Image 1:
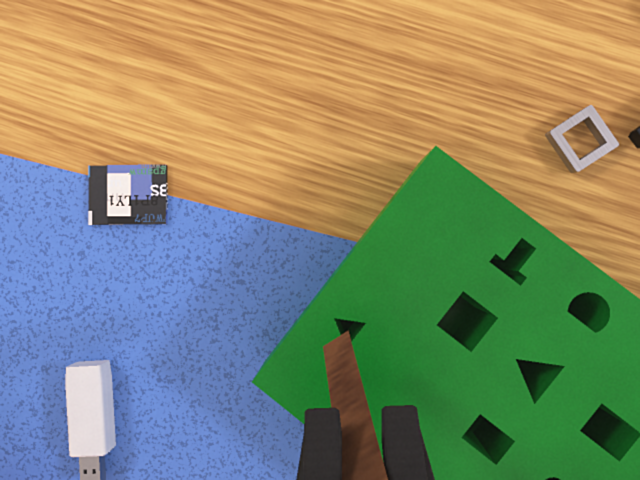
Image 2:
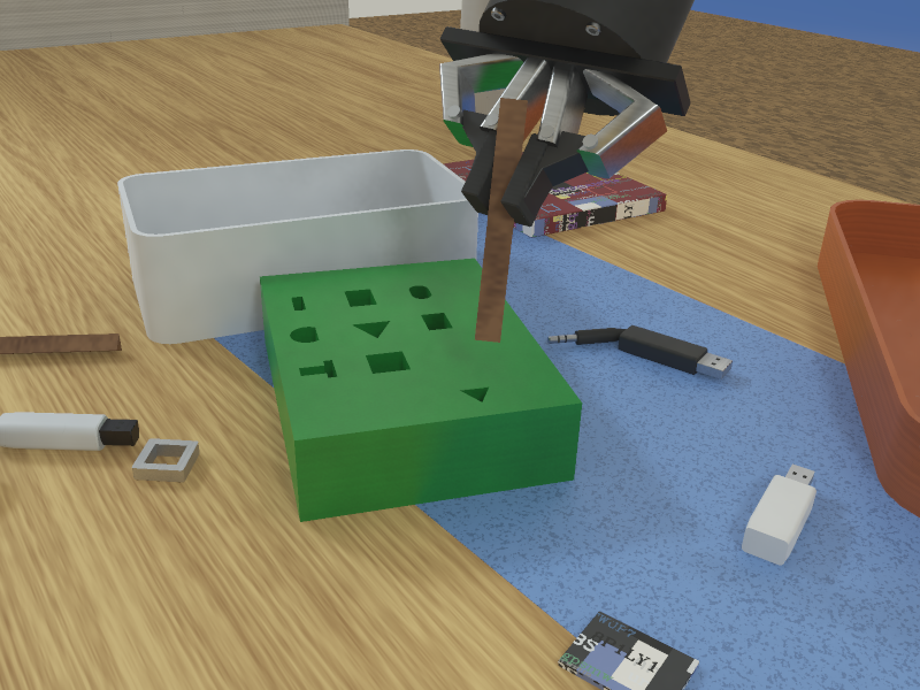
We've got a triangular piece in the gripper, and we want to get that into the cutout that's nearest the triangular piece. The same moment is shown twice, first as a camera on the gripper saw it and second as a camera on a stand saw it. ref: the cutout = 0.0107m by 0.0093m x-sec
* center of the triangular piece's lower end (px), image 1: [340, 345]
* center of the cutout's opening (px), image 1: [348, 329]
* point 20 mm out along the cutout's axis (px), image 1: [350, 341]
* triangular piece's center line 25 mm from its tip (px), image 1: [350, 390]
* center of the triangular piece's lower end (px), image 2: [487, 339]
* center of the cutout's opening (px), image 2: [477, 392]
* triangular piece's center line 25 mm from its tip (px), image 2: [495, 267]
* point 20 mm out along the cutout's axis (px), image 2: [479, 343]
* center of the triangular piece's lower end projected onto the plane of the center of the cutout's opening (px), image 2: [484, 394]
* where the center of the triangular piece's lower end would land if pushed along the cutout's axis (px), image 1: [340, 332]
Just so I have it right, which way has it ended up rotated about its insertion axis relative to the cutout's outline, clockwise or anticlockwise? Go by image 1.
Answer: Anticlockwise
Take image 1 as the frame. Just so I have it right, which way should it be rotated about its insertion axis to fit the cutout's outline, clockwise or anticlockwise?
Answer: Clockwise
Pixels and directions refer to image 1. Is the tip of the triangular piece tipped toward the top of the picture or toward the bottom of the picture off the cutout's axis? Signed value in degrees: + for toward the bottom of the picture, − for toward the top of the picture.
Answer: -14
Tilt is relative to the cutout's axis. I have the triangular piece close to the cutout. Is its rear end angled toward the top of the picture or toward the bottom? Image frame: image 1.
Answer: Bottom
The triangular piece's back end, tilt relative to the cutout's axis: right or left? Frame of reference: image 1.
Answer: right
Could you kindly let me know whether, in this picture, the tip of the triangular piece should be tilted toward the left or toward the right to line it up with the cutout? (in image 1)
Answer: The tip should be tilted toward the right.
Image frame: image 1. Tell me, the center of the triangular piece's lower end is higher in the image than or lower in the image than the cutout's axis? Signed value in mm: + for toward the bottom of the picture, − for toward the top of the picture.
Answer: +0.8
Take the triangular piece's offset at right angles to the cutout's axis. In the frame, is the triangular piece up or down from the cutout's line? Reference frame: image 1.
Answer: It's down from the line in the frame.
